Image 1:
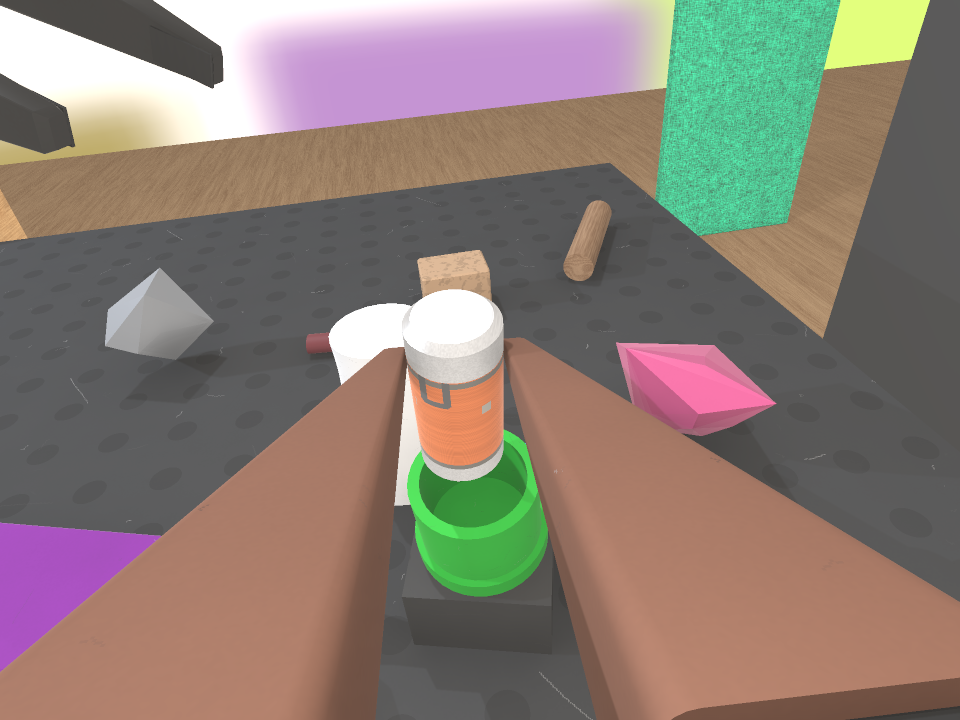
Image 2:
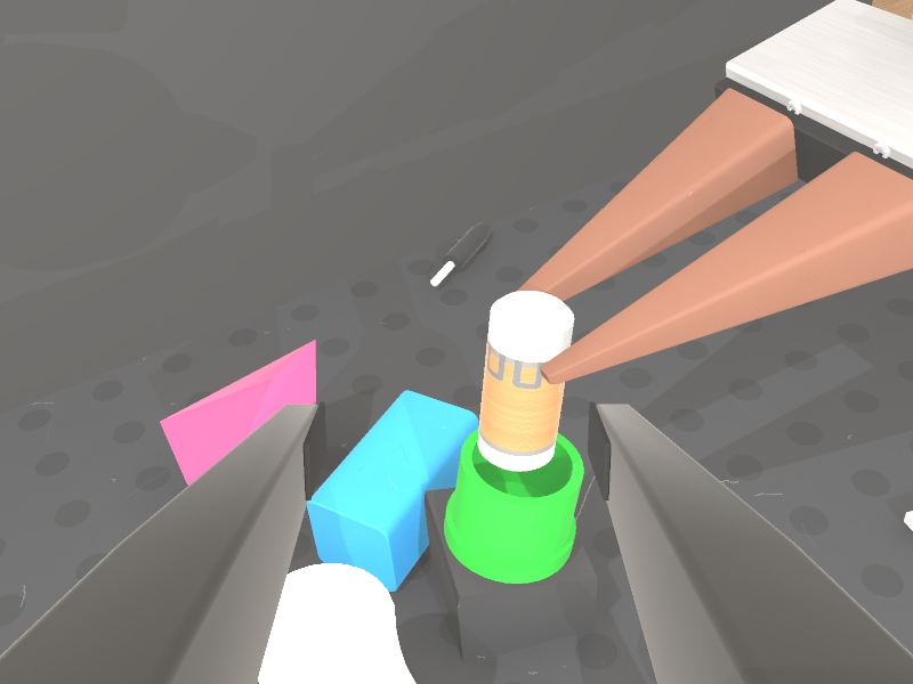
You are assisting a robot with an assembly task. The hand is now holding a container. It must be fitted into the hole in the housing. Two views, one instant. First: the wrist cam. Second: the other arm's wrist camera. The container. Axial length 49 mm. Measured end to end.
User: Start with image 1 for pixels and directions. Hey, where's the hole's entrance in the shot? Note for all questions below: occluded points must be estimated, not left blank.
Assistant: (472, 477)

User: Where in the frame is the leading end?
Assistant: (462, 450)

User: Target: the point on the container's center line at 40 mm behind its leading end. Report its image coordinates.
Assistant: (454, 345)

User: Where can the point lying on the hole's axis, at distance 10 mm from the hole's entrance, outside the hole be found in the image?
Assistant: (469, 456)

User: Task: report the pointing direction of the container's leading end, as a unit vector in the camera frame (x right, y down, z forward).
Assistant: [0.02, 0.72, 0.70]

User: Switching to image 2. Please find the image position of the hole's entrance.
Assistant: (522, 461)

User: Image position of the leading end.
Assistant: (515, 450)

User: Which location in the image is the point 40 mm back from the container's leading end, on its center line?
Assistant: (529, 336)

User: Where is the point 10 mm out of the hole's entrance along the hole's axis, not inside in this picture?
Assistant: (527, 436)

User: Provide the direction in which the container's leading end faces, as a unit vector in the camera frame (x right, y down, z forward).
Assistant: [-0.06, 0.84, 0.54]

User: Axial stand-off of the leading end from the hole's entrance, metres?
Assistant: 0.0070 m

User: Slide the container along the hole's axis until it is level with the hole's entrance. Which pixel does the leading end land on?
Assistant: (512, 468)

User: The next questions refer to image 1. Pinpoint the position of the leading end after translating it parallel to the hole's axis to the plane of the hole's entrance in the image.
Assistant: (465, 465)

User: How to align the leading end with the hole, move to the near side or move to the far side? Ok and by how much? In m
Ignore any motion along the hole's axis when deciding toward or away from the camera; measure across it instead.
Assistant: Near side, 0.0045 m

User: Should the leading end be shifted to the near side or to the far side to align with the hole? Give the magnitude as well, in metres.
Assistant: Near side, 0.0045 m

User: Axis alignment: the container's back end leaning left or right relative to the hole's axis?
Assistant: Right

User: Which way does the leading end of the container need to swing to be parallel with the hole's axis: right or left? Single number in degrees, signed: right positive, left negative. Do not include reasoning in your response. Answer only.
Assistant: 4

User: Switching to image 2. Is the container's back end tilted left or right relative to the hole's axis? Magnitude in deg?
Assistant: Left, 3°

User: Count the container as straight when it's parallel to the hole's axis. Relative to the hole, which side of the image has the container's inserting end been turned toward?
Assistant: Right
